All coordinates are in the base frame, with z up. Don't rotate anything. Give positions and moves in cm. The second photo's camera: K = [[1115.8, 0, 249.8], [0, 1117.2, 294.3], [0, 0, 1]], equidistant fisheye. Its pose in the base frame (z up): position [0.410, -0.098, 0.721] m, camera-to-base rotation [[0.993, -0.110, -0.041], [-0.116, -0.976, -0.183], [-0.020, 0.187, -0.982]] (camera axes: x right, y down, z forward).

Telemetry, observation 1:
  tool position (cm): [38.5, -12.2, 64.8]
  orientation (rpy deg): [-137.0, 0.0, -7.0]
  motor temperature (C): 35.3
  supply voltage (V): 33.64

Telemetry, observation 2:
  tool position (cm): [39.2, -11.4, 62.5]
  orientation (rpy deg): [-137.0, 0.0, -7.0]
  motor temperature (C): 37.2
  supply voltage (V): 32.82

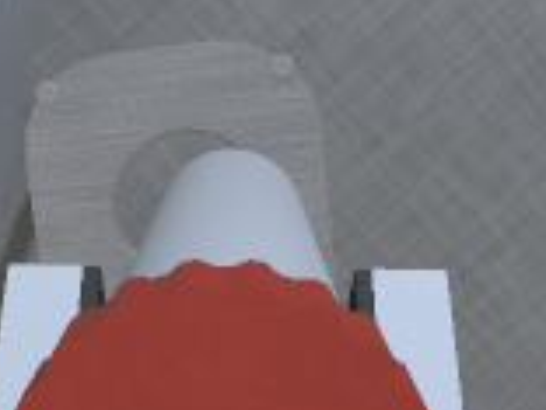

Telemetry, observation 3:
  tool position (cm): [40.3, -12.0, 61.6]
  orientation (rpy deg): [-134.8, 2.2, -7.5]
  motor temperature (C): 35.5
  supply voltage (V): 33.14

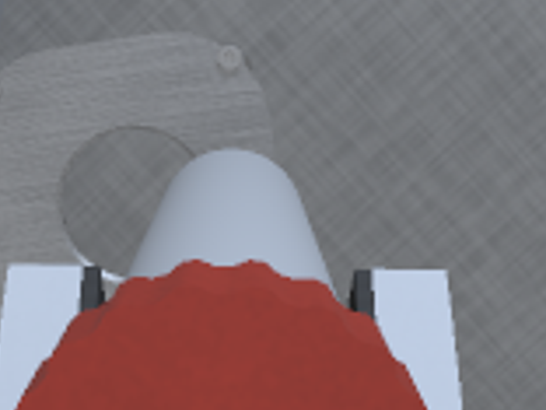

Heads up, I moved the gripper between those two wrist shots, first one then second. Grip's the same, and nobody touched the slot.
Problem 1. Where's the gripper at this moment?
[40.3, -12.0, 61.6]
